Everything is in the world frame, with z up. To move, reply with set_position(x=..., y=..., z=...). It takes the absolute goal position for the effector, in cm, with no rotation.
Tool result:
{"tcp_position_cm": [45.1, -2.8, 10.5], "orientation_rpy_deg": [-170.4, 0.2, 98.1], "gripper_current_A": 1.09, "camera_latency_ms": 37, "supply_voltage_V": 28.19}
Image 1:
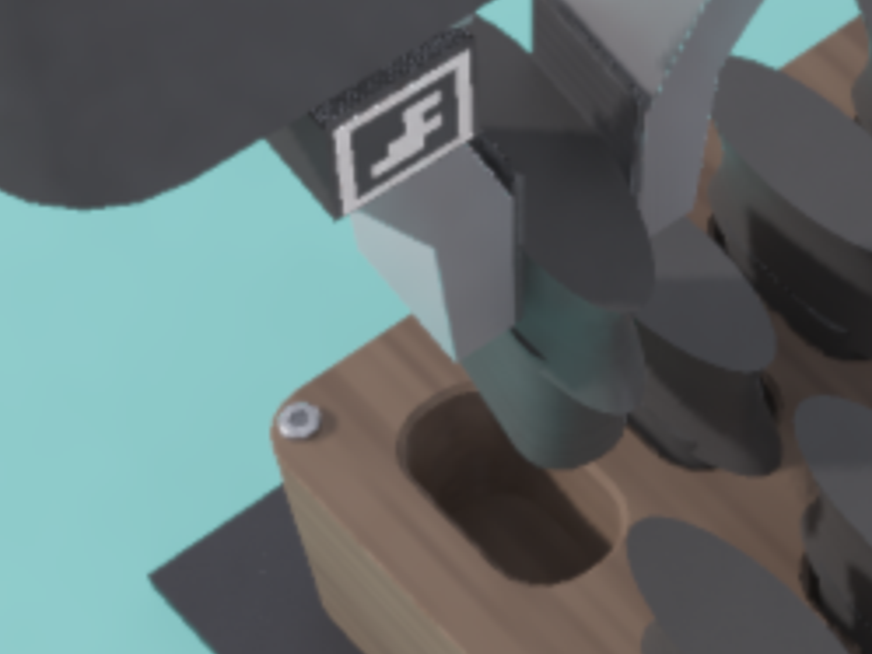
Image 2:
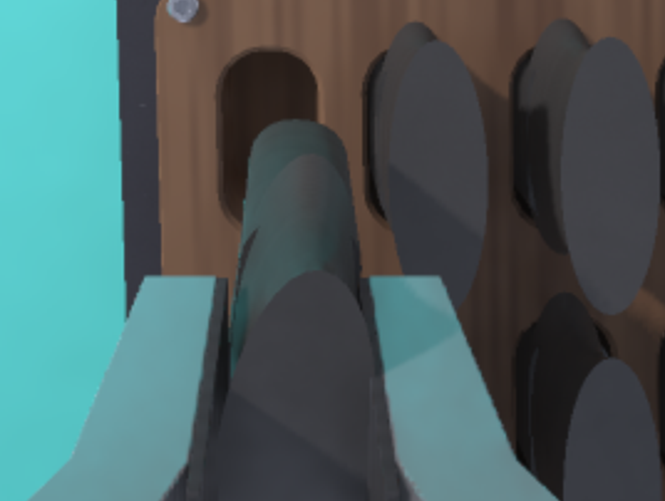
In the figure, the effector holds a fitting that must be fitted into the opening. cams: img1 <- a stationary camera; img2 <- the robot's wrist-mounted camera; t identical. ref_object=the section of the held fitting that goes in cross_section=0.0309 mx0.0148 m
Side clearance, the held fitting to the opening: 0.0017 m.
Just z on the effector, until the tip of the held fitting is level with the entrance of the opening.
set_position(x=45.1, y=-2.8, z=7.9)
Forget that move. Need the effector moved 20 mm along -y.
set_position(x=45.1, y=-4.8, z=10.5)
